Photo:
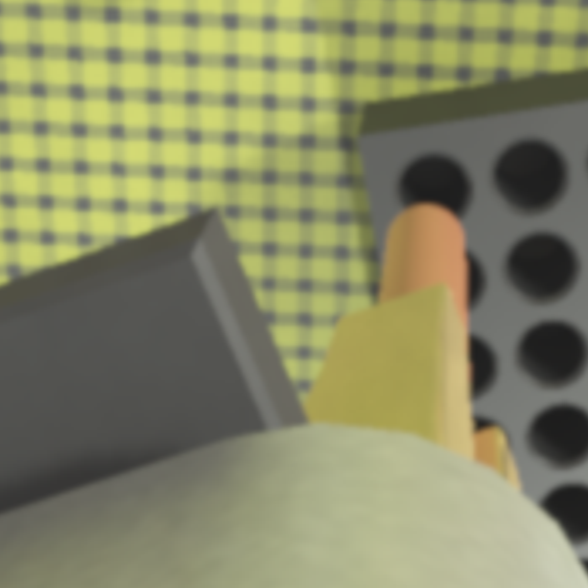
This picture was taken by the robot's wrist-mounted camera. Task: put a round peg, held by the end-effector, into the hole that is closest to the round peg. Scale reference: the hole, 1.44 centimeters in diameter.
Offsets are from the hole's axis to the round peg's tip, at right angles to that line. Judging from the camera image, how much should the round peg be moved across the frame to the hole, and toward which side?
1.3 mm toward the right

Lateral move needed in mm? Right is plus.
1.3 mm
